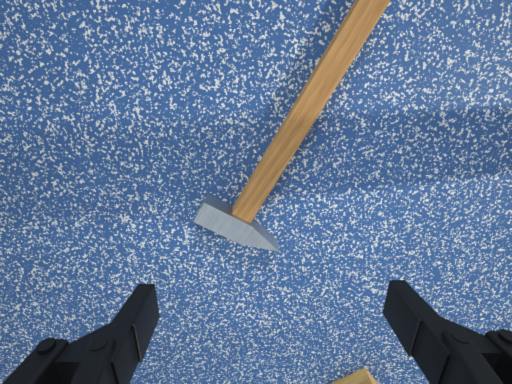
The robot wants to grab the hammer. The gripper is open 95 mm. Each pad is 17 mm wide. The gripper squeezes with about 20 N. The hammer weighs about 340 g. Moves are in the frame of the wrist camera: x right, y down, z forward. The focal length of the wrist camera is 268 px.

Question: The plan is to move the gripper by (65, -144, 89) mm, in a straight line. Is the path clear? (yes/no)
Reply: yes

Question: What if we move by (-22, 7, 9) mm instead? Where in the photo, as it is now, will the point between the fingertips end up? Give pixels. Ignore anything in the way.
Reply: (221, 306)

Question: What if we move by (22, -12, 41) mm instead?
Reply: (307, 249)

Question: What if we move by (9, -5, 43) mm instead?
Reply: (284, 260)

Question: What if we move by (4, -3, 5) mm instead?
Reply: (282, 286)

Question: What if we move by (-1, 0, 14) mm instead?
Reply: (268, 286)

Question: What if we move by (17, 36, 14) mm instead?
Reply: (307, 363)

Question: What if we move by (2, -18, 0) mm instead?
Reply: (278, 254)
